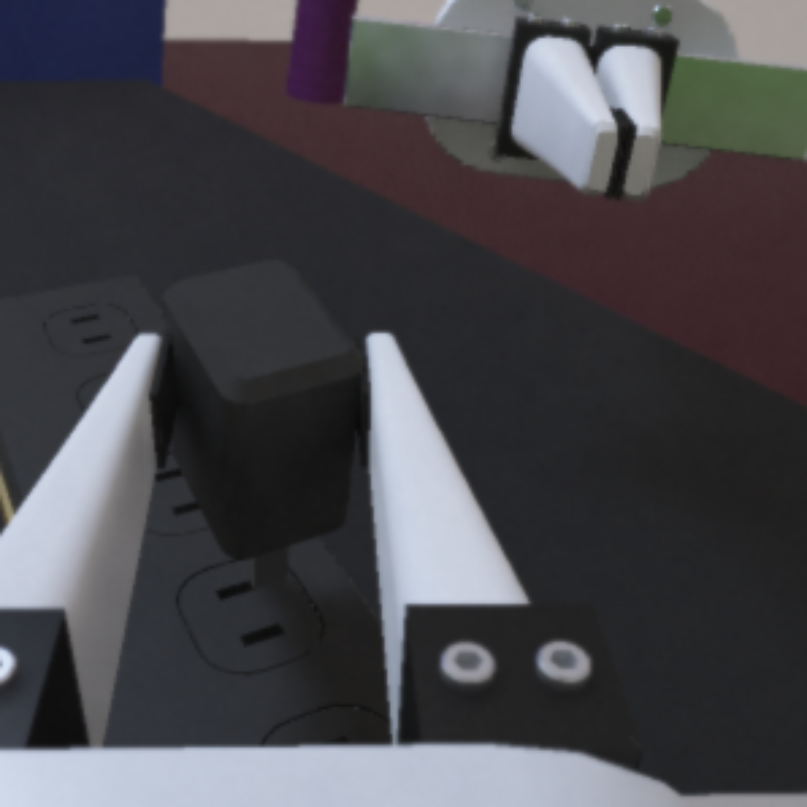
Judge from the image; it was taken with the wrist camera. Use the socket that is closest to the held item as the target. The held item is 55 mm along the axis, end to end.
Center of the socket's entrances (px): (249, 611)
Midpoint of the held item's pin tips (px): (255, 555)
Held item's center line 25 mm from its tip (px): (257, 458)
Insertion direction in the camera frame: [0.00, 0.85, 0.53]
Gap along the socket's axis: 9 mm
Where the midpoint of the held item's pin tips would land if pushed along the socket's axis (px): (256, 592)
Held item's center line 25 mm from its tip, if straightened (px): (249, 442)
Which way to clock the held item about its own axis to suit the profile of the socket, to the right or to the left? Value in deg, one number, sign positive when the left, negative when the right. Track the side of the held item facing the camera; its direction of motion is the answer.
1
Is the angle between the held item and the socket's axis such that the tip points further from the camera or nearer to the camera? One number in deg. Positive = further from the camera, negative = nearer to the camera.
10
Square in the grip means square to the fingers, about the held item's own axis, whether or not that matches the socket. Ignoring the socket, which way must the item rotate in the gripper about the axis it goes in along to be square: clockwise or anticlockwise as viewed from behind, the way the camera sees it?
clockwise
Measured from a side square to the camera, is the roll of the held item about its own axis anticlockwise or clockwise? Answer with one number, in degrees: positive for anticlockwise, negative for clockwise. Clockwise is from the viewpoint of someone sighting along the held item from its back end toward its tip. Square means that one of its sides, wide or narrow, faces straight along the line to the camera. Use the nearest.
24
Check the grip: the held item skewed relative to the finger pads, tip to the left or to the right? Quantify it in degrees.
3° left
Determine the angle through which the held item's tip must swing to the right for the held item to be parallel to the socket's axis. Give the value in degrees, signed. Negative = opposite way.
3
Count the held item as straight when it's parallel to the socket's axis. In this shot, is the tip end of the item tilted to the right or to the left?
It's tilted to the left.
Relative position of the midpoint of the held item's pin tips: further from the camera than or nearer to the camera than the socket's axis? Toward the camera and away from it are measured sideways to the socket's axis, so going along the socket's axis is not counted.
Further
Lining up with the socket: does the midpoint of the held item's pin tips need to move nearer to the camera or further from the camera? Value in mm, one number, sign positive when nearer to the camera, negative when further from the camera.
5
